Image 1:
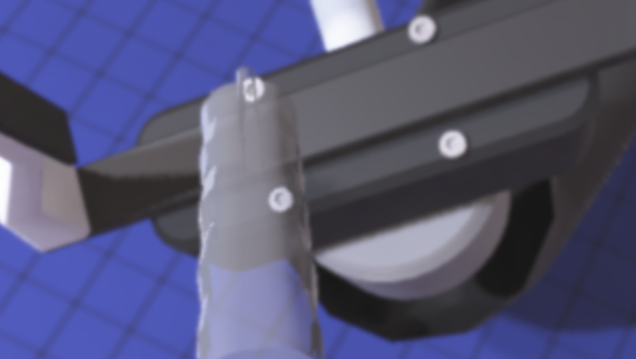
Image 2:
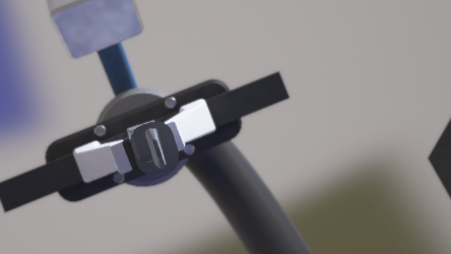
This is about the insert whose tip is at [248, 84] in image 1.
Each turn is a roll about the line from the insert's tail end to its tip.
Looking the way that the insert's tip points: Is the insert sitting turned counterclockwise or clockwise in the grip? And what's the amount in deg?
counterclockwise, 4°
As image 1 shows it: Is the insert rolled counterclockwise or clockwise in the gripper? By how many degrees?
counterclockwise, 4°
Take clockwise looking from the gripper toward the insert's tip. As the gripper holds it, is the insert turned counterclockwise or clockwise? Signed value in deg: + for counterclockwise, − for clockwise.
4
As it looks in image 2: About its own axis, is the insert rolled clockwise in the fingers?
yes
